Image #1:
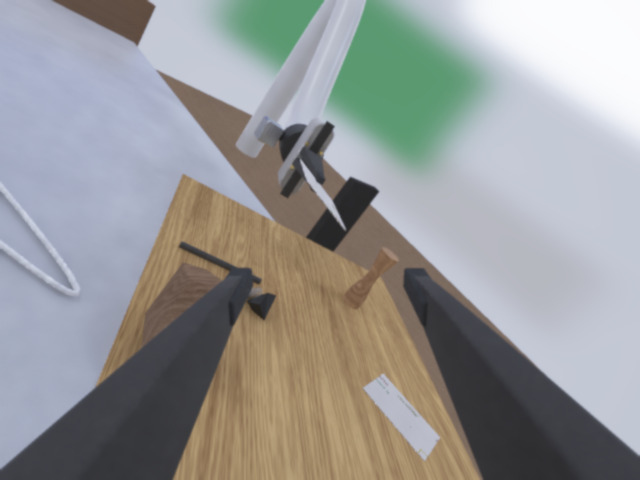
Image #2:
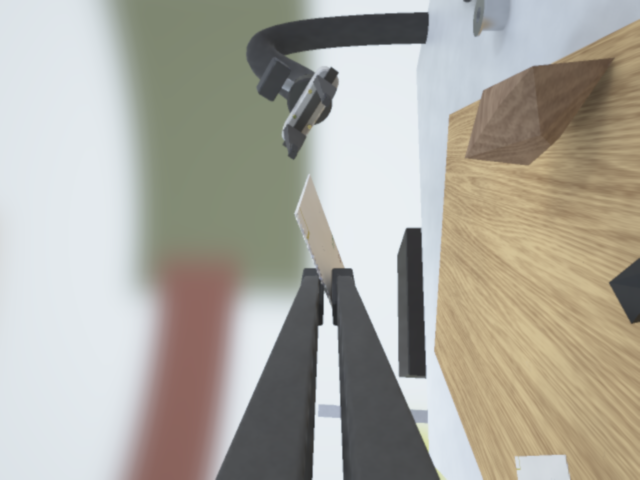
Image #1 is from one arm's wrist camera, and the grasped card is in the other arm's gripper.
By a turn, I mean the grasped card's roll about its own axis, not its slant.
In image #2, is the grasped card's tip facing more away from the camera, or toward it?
Away
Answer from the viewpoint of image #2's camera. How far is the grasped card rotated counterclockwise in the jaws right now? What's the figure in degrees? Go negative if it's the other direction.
20
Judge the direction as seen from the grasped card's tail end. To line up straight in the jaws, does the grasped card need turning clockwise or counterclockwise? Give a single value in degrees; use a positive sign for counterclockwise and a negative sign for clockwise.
-20
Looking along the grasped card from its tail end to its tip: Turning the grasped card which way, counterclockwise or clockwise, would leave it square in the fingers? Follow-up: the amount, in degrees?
Clockwise, 20°
